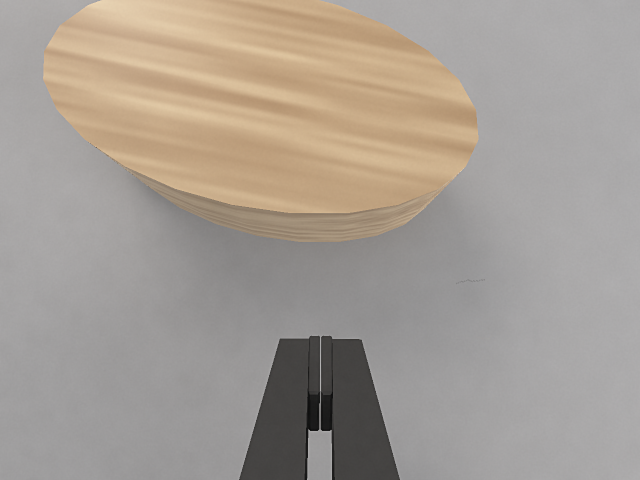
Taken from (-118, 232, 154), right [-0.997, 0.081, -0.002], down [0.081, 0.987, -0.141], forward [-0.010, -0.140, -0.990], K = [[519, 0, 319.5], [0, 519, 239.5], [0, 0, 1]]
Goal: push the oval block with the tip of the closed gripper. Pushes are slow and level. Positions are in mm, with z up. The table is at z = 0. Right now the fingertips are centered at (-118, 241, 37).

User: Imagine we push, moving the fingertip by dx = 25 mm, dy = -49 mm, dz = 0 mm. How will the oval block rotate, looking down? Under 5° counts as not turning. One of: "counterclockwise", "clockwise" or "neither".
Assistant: clockwise

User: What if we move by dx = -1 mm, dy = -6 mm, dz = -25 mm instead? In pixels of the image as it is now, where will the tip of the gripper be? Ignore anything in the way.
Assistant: (322, 325)
